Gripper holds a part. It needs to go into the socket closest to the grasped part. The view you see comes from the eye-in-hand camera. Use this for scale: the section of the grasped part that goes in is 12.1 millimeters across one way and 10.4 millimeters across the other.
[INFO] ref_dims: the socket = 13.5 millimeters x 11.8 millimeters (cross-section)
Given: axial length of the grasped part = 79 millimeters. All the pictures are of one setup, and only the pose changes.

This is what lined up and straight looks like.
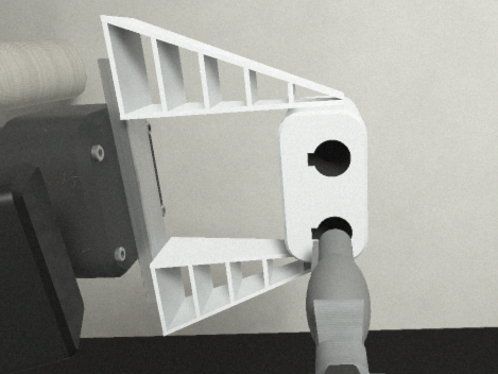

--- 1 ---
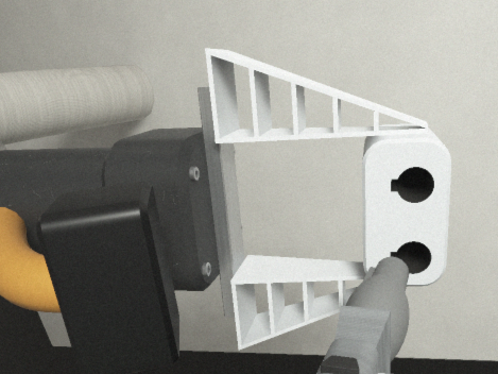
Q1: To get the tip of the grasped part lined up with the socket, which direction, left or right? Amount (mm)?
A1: 7.3 mm right
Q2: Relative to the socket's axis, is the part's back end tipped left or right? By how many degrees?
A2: 8 degrees left
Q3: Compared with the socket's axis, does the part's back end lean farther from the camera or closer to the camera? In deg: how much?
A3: 6 degrees closer
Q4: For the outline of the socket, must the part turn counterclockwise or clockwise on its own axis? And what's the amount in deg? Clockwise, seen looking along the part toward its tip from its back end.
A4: 0 degrees
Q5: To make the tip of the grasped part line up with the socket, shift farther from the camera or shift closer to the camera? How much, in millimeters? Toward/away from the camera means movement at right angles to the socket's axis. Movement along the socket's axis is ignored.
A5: 1.7 mm farther
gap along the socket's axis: 12.9 mm
